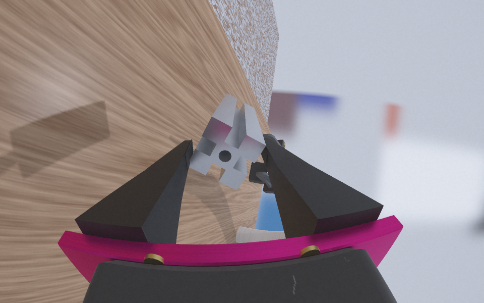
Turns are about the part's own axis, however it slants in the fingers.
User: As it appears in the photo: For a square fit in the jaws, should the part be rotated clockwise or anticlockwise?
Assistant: anticlockwise
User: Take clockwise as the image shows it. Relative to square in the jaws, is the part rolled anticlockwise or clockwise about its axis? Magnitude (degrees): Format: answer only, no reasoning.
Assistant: clockwise, 29°
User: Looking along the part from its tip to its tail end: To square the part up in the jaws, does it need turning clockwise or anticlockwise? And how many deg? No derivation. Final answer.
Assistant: clockwise, 29°
